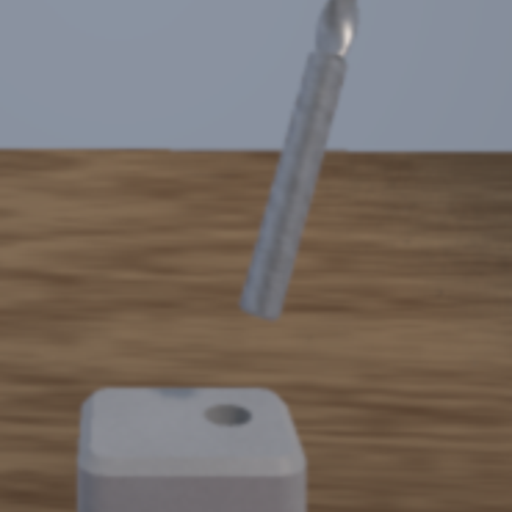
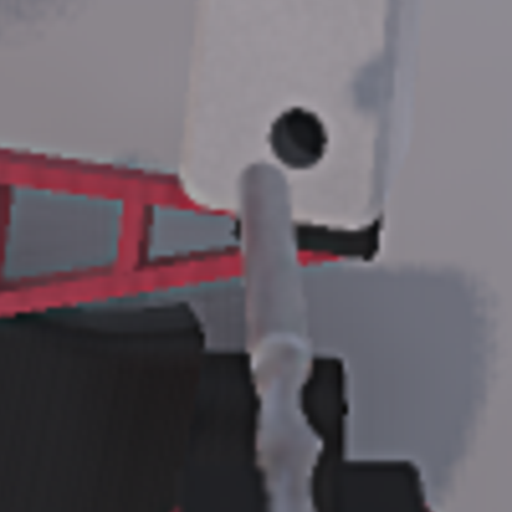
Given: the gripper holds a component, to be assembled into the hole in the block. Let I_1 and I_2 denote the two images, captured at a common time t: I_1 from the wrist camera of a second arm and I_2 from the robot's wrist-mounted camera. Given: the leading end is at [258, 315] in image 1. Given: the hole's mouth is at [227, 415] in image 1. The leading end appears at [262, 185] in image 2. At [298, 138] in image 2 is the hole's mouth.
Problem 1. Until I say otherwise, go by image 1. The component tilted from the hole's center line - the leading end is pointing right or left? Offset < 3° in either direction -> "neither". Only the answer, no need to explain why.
Left

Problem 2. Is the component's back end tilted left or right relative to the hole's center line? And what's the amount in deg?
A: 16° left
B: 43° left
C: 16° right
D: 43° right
C

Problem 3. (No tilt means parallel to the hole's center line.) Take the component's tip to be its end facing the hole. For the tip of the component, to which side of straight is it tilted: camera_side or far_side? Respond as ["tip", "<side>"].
["tip", "camera_side"]

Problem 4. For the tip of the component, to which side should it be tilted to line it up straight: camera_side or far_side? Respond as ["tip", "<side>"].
["tip", "far_side"]

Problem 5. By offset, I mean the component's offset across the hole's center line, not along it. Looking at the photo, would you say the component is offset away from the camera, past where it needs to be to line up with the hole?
No
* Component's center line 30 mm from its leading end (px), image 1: [330, 50]
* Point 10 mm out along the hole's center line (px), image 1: [227, 324]
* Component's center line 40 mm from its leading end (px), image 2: [290, 449]
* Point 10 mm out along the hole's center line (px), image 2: [287, 148]
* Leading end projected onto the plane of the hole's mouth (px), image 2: [276, 171]
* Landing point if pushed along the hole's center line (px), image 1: [257, 422]

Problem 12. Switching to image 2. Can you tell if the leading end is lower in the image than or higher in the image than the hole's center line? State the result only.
Lower

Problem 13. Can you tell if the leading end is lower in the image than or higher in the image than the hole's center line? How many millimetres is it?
Lower, 3 mm

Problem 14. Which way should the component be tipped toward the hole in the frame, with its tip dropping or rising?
dropping

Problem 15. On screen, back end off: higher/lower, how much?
Lower, 18°
